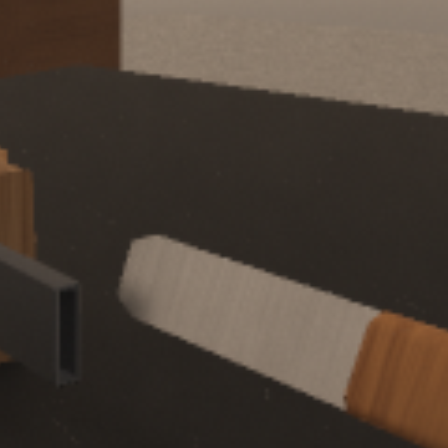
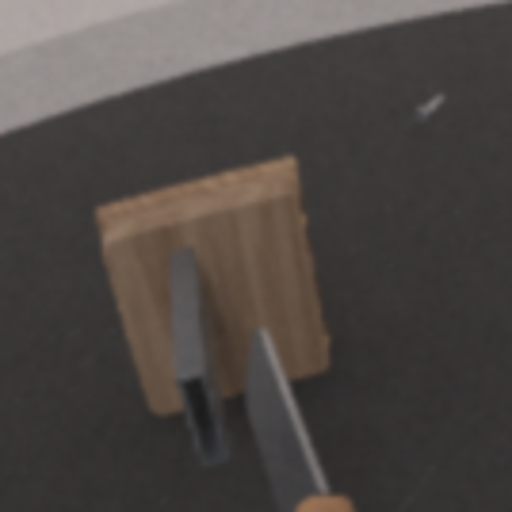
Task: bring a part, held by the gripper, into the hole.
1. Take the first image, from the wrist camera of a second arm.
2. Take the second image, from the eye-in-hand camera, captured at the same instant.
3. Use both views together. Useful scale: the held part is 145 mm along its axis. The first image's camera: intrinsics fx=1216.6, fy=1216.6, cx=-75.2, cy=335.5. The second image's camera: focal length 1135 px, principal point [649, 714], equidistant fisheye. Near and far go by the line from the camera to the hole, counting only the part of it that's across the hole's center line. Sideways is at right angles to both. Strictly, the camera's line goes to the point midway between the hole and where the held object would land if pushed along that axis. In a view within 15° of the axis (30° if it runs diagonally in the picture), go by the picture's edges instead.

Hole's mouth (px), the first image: [68, 335]
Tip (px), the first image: [125, 268]
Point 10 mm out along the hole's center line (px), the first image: [90, 348]
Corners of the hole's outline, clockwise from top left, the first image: [59, 291], [75, 288], [76, 377], [60, 381]
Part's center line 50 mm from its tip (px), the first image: [275, 326]
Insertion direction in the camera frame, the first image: [-0.43, -0.30, 0.85]
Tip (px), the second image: [251, 355]
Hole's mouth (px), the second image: [203, 420]
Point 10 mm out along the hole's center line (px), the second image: [206, 442]
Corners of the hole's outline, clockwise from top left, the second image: [182, 381], [201, 376], [224, 457], [206, 463]
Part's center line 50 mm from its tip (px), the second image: [290, 468]
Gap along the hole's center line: 2.8 mm
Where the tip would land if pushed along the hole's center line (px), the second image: [250, 349]
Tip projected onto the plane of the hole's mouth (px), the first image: [119, 265]
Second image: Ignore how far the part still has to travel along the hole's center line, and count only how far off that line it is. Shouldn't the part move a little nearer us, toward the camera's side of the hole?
No
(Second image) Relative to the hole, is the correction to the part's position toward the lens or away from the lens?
Away from the lens
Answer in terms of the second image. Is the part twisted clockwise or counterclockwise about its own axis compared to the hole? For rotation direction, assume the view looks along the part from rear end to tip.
Clockwise
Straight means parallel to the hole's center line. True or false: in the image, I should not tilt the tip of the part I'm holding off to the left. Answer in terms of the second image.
True
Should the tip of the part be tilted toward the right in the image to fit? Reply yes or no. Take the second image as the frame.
yes
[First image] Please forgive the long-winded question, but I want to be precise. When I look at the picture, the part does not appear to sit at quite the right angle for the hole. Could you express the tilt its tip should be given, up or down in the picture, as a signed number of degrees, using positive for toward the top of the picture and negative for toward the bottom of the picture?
+2°
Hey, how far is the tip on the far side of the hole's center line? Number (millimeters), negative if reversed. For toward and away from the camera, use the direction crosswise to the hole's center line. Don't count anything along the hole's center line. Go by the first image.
4.0
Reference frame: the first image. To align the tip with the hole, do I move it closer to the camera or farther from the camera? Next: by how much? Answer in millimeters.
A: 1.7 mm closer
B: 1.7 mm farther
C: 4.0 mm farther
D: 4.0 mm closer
D
